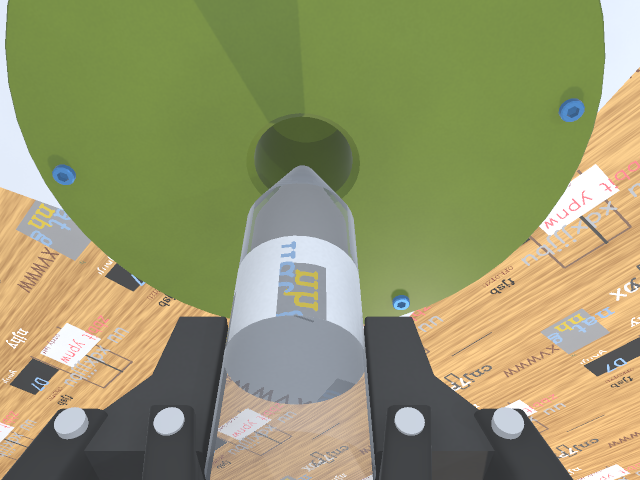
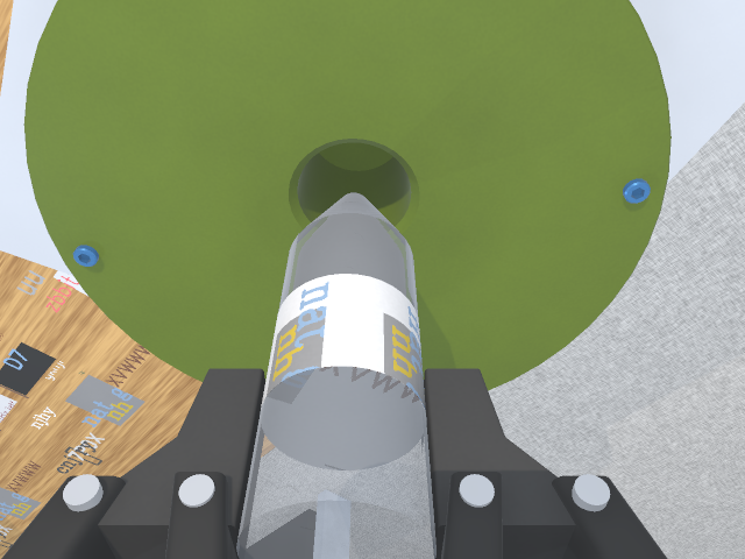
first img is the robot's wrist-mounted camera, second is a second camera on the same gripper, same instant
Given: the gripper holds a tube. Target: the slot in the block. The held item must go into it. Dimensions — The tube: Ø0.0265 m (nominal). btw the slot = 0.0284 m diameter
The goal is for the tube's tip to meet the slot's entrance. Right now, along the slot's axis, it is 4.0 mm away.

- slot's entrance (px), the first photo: (303, 165)
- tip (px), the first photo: (302, 175)
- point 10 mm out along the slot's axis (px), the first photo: (302, 185)
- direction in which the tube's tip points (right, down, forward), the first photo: [0.00, -0.64, 0.77]
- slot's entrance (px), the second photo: (354, 198)
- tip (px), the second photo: (354, 204)
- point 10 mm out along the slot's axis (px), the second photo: (353, 221)
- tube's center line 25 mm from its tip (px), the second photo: (350, 269)
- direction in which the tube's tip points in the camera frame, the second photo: [0.00, -0.64, 0.77]
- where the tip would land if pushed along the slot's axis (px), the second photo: (354, 195)
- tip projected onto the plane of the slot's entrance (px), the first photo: (303, 168)
